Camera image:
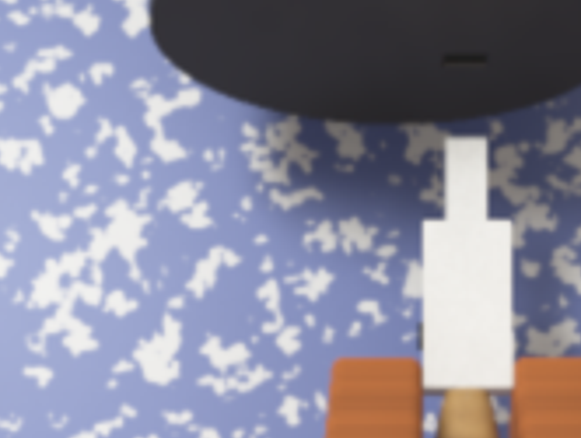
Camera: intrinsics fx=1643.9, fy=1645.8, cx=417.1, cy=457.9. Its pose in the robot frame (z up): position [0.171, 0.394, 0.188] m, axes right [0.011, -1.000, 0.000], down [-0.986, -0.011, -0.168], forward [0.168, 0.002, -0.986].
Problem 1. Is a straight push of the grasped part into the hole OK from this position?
Yes. It's lined up and straight, so slide it straight in.
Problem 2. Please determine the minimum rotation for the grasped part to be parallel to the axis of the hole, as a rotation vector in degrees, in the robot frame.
[0, 0, 0]
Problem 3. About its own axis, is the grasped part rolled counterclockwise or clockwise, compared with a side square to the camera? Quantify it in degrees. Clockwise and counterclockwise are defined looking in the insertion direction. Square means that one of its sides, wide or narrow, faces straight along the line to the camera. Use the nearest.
Can't tell exactly from this view: probably between 22° clockwise and 19° counterclockwise. I'd look again from closer, or from another side.
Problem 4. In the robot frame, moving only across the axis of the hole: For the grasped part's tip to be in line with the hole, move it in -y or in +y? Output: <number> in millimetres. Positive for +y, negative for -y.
0.0
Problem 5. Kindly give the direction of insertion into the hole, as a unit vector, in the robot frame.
[1.00, 0.01, 0.00]
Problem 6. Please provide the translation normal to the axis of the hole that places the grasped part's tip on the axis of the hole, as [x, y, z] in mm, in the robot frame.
[0.0, 0.0, 0.0]
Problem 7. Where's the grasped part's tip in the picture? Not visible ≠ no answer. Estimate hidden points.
(465,142)
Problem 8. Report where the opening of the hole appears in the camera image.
(465,60)
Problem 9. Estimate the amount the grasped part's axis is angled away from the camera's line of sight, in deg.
69°
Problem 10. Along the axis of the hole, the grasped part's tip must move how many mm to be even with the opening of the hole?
9.1 mm
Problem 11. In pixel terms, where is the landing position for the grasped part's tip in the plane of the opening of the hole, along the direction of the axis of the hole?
(465,60)
